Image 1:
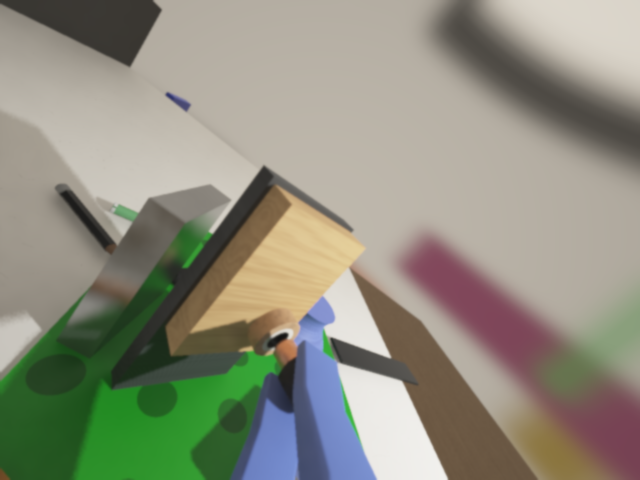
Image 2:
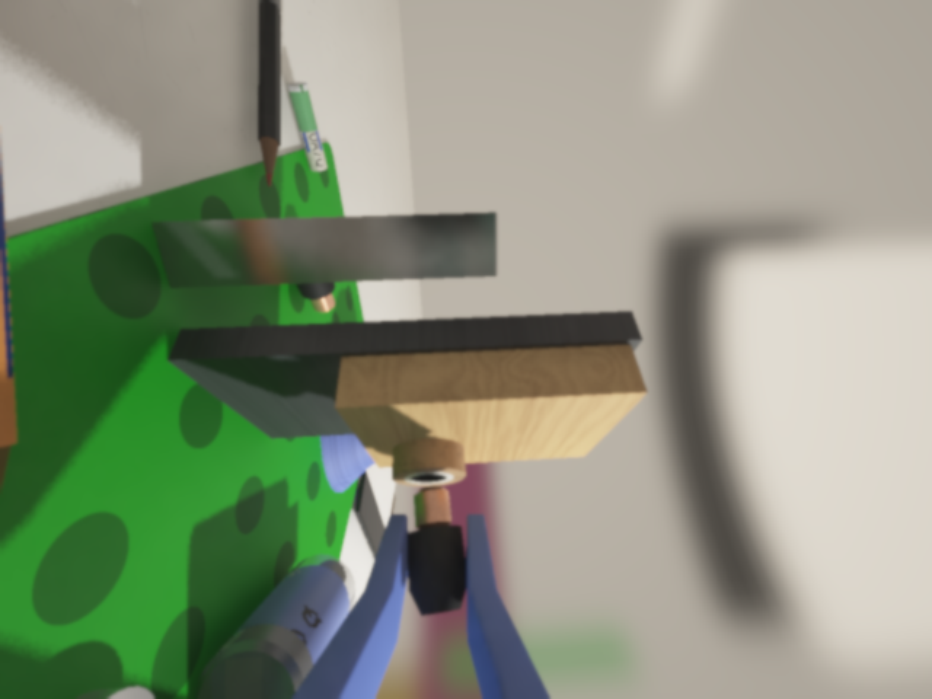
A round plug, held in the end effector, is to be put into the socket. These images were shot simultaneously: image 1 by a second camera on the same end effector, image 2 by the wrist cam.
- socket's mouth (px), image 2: (429, 478)
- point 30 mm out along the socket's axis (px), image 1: (304, 393)
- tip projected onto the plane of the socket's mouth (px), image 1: (279, 339)
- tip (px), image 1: (282, 345)
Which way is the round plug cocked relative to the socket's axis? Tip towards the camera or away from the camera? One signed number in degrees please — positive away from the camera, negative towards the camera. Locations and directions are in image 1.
3.4
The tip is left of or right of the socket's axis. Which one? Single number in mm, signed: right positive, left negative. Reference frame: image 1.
0.7
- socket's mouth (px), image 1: (278, 340)
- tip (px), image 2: (430, 488)
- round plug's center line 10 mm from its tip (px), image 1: (291, 360)
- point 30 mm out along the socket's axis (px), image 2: (429, 573)
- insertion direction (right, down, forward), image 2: [-0.06, -0.85, 0.53]
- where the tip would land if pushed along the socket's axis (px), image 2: (430, 478)
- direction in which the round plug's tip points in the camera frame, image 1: [-0.56, -0.54, 0.63]
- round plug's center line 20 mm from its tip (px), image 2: (435, 550)
